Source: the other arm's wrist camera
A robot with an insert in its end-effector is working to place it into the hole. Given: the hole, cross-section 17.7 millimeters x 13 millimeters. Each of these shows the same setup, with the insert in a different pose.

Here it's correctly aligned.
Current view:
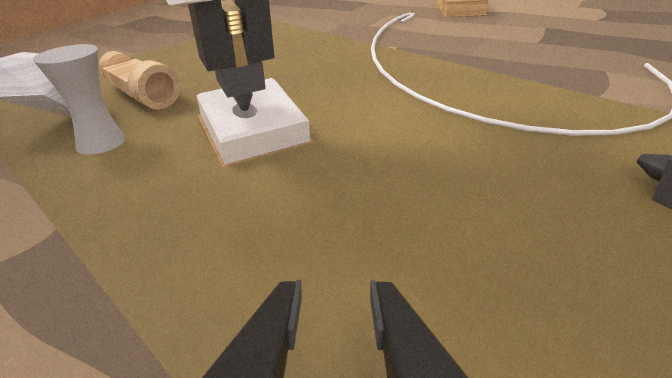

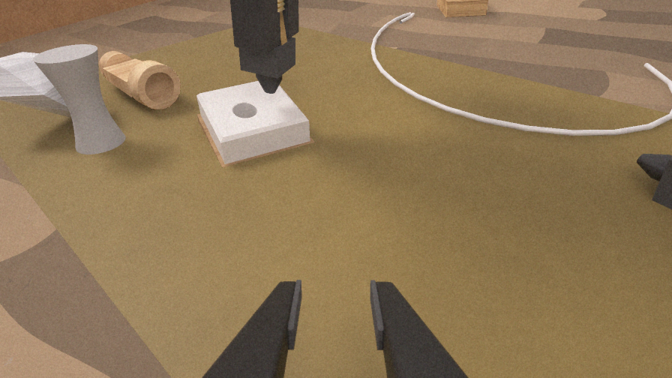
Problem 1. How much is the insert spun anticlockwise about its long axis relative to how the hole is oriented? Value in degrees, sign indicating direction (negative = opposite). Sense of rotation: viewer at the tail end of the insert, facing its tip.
+42
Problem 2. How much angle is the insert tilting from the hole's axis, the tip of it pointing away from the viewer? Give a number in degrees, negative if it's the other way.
-1
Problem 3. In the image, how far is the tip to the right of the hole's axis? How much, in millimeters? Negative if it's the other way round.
+15.1
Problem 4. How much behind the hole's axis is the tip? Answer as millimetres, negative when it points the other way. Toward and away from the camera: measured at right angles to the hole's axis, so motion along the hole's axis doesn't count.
+2.3
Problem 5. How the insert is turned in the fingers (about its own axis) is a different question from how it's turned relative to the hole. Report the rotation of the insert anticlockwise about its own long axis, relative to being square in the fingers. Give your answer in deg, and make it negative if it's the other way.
0
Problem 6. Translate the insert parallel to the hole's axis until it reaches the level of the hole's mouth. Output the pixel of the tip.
[271, 105]

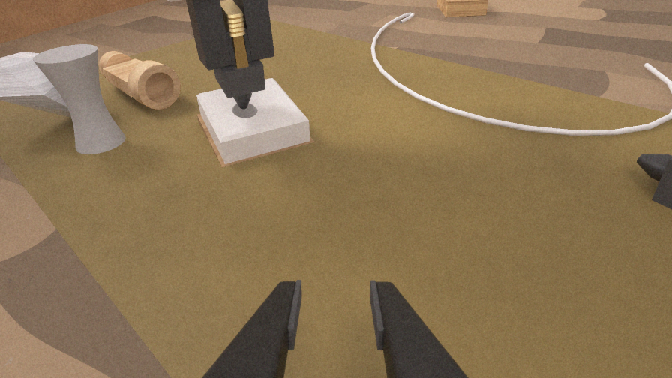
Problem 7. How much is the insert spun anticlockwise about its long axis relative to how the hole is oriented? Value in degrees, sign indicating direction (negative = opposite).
+1
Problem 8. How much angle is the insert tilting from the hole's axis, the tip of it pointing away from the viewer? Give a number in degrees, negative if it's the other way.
+5
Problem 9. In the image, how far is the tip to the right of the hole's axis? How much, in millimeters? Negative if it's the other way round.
-0.6
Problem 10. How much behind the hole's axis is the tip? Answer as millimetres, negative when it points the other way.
+2.1
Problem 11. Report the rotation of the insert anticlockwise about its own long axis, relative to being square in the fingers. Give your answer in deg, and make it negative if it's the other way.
0
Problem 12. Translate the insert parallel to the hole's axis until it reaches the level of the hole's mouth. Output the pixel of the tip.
[243, 108]

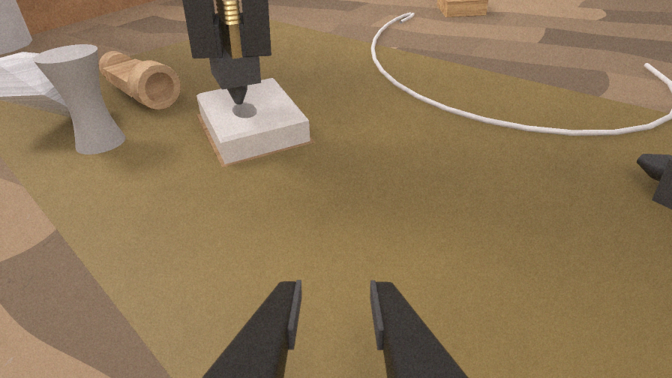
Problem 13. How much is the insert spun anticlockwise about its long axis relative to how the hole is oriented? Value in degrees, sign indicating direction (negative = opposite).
0
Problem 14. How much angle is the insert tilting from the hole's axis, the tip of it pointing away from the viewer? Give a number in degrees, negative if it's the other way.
-1
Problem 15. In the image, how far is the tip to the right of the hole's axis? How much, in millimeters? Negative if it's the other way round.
-2.6
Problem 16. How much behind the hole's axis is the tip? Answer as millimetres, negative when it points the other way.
-0.7
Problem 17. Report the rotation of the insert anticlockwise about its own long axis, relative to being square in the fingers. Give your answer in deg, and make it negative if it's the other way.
+16
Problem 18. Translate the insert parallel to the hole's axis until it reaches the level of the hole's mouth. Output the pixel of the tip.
[240, 111]

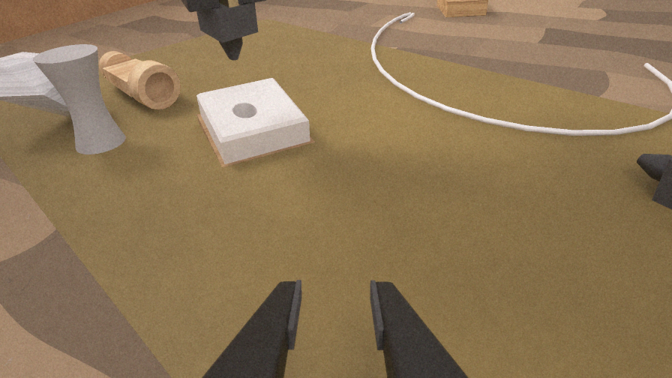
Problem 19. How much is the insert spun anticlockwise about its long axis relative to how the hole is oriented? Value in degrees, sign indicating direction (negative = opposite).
+15
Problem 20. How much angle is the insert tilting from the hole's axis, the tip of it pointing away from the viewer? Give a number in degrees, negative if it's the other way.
0
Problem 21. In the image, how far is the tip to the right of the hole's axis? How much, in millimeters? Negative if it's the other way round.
-1.6
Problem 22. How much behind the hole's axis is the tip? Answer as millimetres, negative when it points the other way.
+5.0
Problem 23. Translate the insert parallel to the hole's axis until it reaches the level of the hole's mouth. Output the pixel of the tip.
[241, 106]
